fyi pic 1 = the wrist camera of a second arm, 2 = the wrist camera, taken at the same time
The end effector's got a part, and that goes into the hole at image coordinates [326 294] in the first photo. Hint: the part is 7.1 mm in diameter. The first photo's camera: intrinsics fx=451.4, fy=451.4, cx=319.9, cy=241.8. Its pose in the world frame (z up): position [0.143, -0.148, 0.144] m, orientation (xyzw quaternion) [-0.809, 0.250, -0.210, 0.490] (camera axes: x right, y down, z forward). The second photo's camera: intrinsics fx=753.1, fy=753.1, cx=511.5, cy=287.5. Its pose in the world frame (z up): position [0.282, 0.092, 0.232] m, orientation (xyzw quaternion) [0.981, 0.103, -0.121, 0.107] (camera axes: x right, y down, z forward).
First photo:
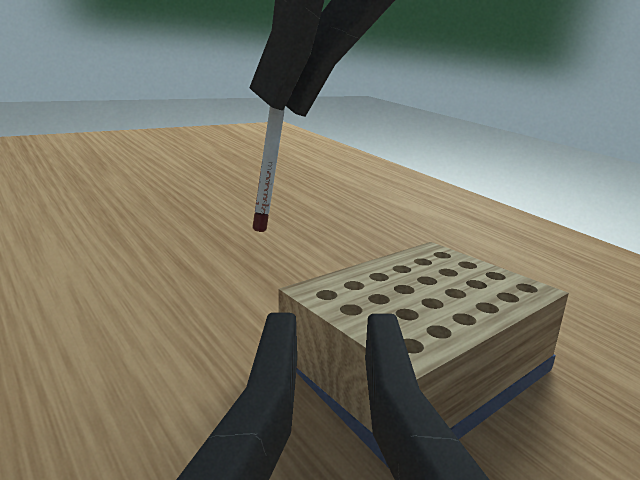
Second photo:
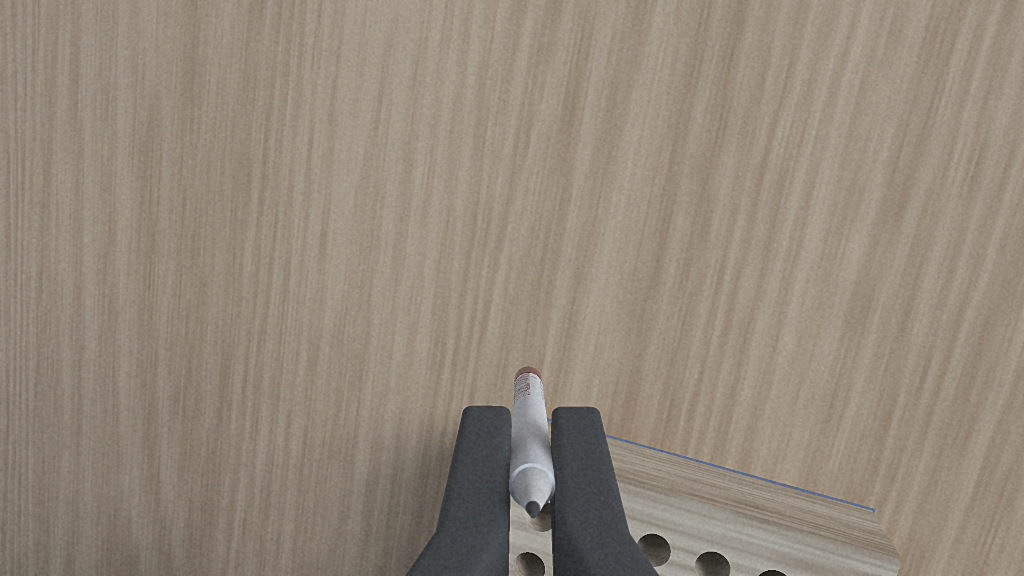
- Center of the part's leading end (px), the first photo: (259, 230)
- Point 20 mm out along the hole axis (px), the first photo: (328, 253)
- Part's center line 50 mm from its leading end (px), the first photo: (274, 127)
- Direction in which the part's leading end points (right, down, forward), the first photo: [-0.17, 0.97, 0.18]
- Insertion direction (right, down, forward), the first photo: [-0.03, 0.93, 0.36]
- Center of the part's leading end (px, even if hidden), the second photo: (527, 379)
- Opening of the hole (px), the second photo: (540, 515)
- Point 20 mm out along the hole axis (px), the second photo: (525, 544)
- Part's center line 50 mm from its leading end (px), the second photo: (529, 431)
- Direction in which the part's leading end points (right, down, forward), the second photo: [0.01, -0.08, 1.00]
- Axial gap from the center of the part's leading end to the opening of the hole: 19 mm
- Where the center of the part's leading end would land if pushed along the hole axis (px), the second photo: (542, 365)
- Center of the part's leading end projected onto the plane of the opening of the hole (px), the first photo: (259, 267)
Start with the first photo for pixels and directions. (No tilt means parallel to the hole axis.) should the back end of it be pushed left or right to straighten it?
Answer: left
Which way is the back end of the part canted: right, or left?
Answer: It's canted right.
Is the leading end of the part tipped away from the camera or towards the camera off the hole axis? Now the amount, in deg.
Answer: Towards, 10°
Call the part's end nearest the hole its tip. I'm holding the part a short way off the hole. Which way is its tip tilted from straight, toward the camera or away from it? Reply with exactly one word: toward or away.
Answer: toward
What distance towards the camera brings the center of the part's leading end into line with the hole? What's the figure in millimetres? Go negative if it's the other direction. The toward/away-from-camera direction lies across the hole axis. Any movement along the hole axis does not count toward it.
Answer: 30
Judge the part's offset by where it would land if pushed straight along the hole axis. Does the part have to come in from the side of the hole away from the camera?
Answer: Yes
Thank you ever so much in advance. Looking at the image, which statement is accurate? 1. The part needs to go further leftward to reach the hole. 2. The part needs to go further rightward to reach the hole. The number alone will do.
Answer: 2
